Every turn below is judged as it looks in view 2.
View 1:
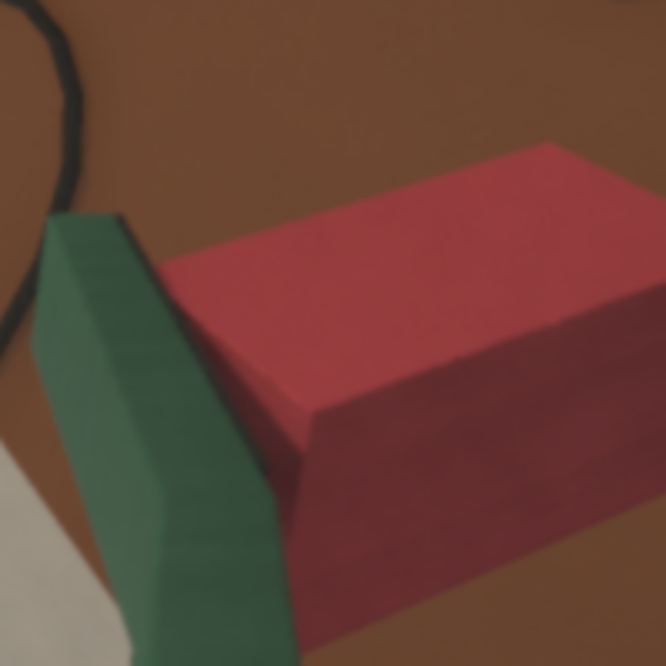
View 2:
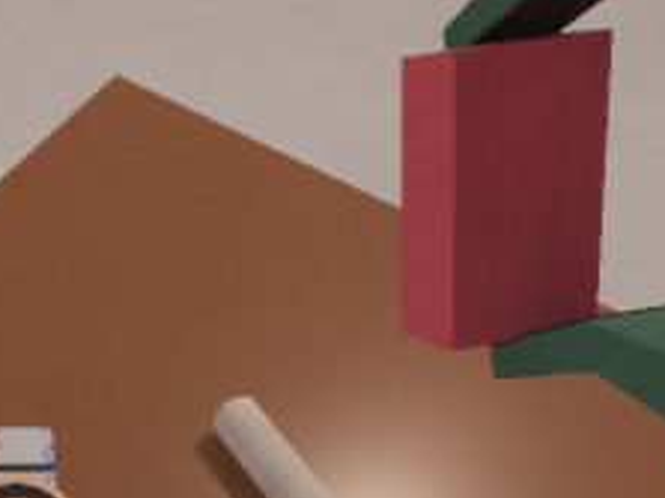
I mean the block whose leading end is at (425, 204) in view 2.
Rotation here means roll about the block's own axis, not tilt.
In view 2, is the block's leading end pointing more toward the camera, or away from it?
Toward
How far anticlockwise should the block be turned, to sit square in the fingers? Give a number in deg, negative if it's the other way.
19.4
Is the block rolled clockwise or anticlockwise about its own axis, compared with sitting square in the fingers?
Clockwise
